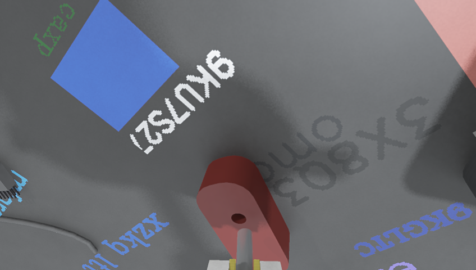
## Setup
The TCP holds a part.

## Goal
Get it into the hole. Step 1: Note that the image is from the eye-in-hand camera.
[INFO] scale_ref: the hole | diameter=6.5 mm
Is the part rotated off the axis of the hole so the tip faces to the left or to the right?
Left

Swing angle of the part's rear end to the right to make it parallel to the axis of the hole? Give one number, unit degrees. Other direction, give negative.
-7.0

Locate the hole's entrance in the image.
(238, 218)

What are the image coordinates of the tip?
(244, 232)

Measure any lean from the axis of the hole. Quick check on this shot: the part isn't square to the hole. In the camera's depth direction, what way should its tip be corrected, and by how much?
Toward the camera, 5.3°

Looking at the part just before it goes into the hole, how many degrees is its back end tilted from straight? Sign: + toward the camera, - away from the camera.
+5.3°

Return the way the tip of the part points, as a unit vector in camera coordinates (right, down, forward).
[0.03, -0.50, 0.86]

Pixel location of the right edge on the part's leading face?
(251, 233)

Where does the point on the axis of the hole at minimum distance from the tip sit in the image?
(236, 231)

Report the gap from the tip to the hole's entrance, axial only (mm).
6.9 mm

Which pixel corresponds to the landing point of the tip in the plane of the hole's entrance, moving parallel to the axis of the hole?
(247, 219)
